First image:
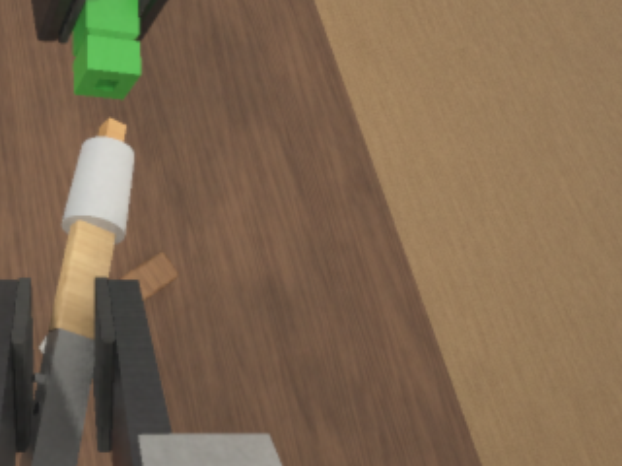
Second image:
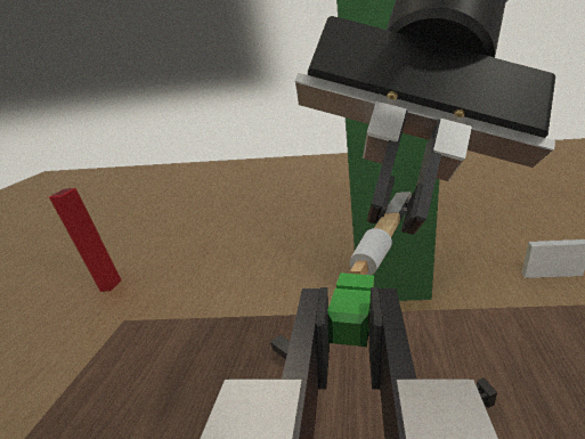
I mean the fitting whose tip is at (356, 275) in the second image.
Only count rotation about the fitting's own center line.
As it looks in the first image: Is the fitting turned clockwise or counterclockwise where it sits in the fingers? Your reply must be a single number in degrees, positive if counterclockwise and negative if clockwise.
-26.4

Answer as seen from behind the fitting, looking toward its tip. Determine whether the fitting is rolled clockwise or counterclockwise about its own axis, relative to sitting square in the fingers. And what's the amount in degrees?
clockwise, 26.4°

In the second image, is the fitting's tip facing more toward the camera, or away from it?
toward

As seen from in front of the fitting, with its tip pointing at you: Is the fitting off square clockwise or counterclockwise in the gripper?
counterclockwise
